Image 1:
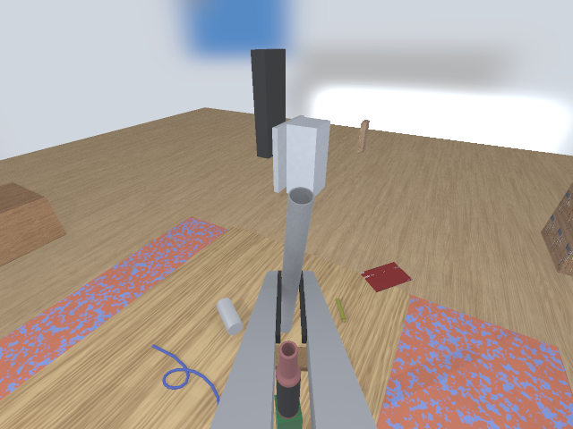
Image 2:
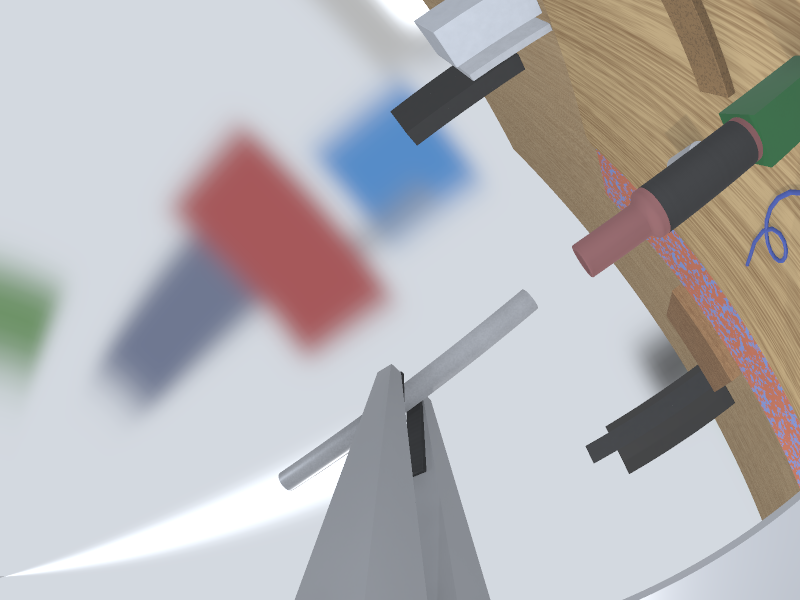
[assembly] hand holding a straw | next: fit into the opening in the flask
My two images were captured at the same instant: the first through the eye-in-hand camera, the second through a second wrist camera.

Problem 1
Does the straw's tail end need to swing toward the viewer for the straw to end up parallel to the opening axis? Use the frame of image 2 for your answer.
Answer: No

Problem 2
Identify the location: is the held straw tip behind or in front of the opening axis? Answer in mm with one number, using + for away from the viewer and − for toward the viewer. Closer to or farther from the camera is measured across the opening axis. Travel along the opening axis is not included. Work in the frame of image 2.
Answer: 4

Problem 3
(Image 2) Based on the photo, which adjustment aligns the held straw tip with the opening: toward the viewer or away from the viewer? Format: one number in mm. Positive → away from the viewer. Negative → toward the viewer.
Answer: -4
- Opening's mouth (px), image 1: [288, 349]
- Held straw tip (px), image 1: [285, 326]
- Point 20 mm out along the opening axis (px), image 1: [288, 334]
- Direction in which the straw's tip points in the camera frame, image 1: [-0.05, 0.67, 0.74]
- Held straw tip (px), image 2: [530, 298]
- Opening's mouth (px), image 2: [582, 261]
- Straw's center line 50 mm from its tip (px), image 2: [436, 374]
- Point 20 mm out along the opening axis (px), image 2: [542, 289]
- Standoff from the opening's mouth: 27 mm
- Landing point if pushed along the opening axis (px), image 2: [581, 263]
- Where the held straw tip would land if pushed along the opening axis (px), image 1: [285, 345]

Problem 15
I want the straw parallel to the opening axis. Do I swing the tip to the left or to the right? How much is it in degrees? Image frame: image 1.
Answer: Right, 3 deg

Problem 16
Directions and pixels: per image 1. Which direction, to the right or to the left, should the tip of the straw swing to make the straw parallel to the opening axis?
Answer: Right

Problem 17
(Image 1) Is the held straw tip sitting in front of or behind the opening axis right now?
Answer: Behind

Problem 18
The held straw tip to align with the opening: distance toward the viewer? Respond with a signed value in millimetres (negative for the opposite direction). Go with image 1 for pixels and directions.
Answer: 3

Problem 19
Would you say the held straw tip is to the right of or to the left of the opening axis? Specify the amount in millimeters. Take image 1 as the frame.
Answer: Left, 3 mm

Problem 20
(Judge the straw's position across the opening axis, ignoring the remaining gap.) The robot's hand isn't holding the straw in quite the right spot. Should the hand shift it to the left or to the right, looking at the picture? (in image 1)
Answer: It should shift it to the right.
